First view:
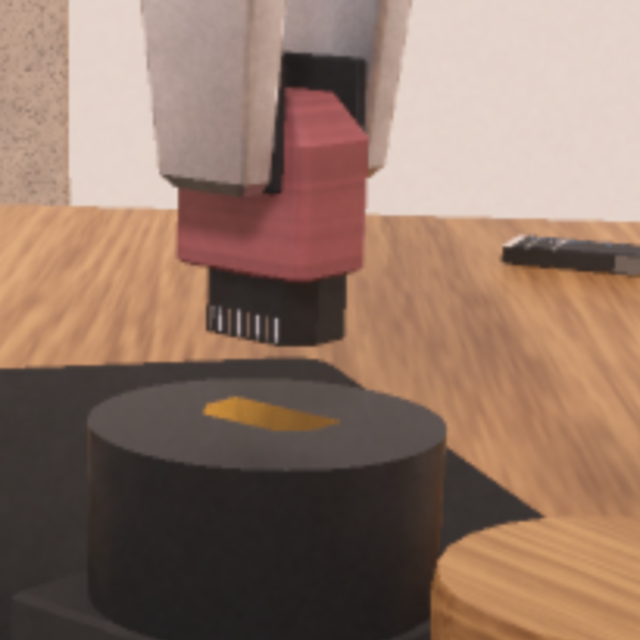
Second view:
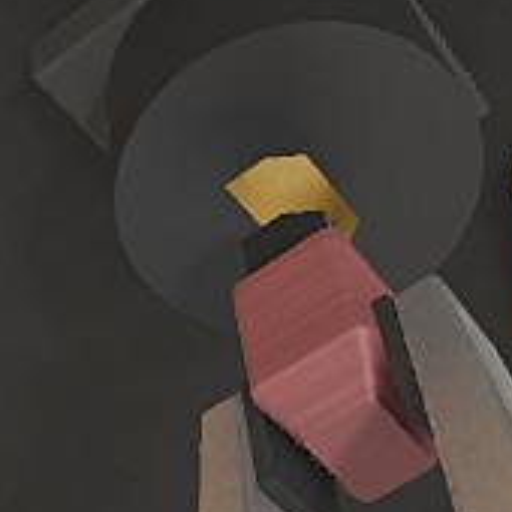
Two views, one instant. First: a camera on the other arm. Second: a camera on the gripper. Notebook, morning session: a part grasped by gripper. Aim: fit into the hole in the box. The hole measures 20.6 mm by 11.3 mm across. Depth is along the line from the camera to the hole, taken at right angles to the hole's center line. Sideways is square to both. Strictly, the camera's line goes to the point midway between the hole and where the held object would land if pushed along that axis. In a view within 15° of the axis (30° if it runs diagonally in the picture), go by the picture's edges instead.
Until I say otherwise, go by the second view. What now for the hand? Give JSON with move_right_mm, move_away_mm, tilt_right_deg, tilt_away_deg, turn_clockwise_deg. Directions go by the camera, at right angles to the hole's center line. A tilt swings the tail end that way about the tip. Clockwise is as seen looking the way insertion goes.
{"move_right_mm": 0.0, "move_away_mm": 0.0, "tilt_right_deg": 0, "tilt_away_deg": 0, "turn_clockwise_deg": 0}

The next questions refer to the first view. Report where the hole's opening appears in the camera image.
[264, 415]

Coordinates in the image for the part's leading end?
[266, 334]

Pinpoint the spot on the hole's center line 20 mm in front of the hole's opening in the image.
[268, 280]

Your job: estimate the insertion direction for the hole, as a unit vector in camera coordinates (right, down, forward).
[-0.02, 0.94, 0.35]

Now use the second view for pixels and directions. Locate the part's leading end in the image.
[315, 264]

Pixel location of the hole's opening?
[300, 210]

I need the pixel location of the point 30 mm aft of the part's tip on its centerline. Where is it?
[362, 426]

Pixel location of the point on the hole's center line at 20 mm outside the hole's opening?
[327, 302]

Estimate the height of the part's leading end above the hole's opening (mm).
12 mm

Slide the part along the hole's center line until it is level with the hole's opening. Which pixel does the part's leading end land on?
[300, 210]

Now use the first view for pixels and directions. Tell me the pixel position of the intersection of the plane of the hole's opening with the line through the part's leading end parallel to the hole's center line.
[264, 415]
